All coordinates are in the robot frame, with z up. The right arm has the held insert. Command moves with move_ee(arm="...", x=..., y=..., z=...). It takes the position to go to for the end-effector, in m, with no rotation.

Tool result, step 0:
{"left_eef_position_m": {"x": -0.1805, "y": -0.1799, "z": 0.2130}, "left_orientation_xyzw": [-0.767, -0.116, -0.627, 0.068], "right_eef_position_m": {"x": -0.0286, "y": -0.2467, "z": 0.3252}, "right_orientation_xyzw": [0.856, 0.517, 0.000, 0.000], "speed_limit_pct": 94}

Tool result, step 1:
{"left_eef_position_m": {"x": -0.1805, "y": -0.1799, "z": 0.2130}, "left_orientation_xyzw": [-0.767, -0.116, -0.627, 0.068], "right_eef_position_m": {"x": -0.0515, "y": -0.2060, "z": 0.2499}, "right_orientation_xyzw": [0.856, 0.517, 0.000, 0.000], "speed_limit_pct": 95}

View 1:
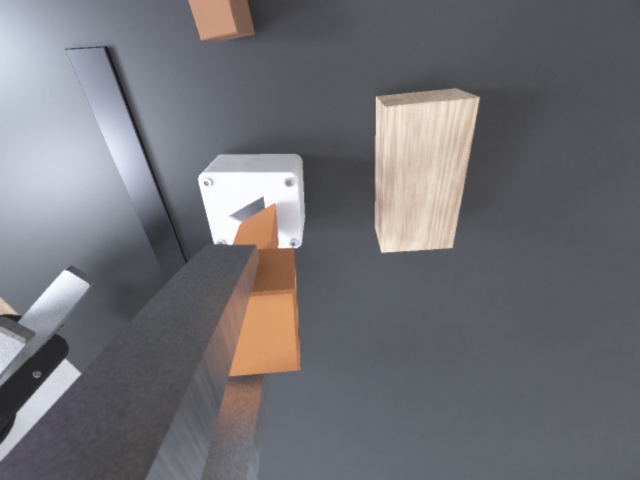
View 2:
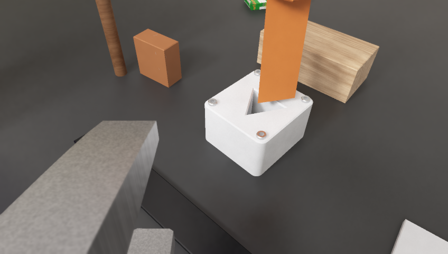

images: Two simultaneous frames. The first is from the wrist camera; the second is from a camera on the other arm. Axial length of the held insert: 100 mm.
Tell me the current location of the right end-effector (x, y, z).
{"x": -0.0515, "y": -0.2060, "z": 0.2499}
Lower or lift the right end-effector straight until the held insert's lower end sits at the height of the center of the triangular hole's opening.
move_ee(arm="right", x=-0.0515, y=-0.2060, z=0.2456)
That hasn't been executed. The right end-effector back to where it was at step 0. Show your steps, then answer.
Now at {"x": -0.0515, "y": -0.2060, "z": 0.2499}
Move by {"x": 0.0229, "y": -0.0407, "z": 0.0753}
x: -0.0515 + 0.0229 = -0.0286
y: -0.2060 - 0.0407 = -0.2467
z: 0.2499 + 0.0753 = 0.3252
=> move_ee(arm="right", x=-0.0286, y=-0.2467, z=0.3252)
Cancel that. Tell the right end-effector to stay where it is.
move_ee(arm="right", x=-0.0515, y=-0.2060, z=0.2499)
